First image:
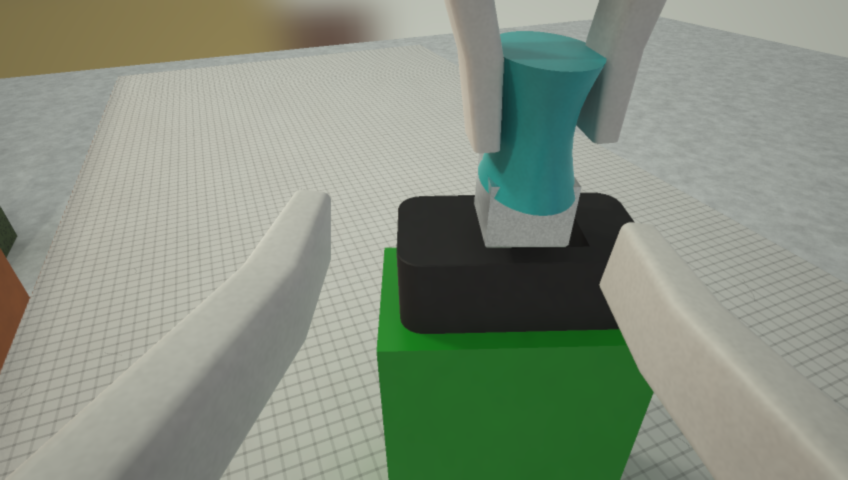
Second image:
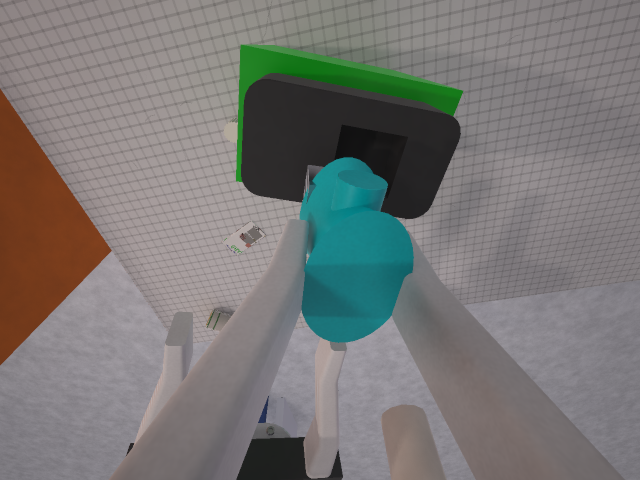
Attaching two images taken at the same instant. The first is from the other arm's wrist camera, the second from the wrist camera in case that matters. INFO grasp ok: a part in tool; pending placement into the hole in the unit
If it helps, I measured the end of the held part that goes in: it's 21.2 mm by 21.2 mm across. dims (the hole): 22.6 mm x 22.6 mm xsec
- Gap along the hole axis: 7.3 mm

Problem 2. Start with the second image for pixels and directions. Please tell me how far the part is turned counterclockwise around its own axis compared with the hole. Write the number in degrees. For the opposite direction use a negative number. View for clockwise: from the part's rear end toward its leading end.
1
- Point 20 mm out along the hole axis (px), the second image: (376, 186)
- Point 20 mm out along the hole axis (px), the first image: (549, 164)
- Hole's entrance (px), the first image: (540, 225)
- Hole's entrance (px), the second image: (366, 164)

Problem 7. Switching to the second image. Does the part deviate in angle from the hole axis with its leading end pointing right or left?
Left

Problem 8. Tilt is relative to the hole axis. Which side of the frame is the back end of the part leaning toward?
Right

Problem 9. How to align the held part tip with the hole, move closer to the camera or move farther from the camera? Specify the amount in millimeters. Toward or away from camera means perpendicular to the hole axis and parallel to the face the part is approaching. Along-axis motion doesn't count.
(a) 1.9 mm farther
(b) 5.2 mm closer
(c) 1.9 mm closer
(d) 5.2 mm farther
b

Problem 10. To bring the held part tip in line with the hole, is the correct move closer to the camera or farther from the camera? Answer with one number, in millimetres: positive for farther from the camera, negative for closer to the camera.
-5.2

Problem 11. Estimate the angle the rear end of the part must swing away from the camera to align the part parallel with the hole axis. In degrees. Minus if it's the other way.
-1
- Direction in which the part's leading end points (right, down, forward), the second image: [-0.05, -0.55, 0.83]
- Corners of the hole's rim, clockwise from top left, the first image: (497, 207), (568, 205), (590, 246), (509, 248)

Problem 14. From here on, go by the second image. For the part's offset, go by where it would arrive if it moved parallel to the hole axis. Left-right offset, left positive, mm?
13.8 mm

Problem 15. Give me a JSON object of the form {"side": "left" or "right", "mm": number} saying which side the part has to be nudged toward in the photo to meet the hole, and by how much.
{"side": "right", "mm": 13.8}
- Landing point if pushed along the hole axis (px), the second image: (332, 189)
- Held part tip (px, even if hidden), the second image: (333, 197)
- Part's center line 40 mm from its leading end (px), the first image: (541, 75)
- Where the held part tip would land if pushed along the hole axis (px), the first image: (515, 247)
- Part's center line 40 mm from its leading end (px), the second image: (350, 270)
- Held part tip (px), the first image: (517, 225)
